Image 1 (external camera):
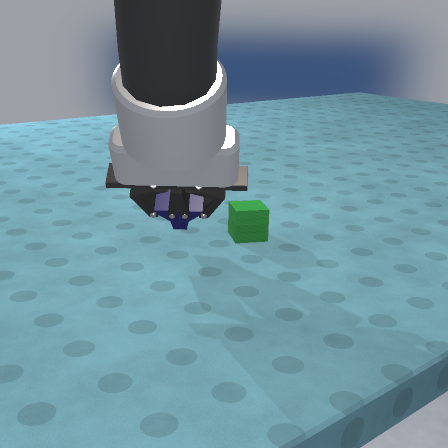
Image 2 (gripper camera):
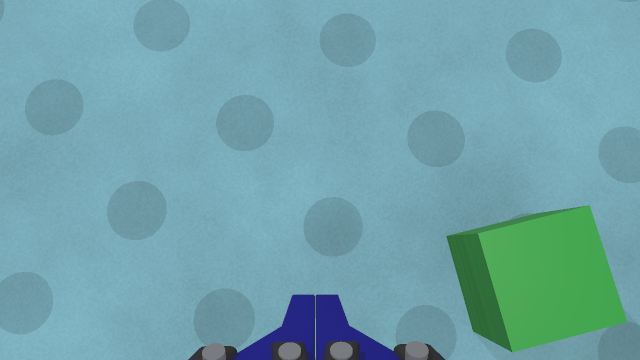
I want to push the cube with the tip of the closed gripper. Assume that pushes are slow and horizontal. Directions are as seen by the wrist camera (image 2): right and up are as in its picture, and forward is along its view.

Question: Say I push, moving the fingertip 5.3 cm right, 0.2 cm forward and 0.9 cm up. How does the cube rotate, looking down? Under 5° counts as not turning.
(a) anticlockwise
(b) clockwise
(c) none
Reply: a

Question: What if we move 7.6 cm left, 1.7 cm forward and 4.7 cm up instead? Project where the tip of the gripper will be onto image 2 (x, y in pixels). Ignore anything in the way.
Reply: (49, 147)

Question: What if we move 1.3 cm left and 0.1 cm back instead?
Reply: (265, 332)

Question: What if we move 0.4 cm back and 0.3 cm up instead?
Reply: (315, 324)

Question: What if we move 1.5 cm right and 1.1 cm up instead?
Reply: (376, 287)
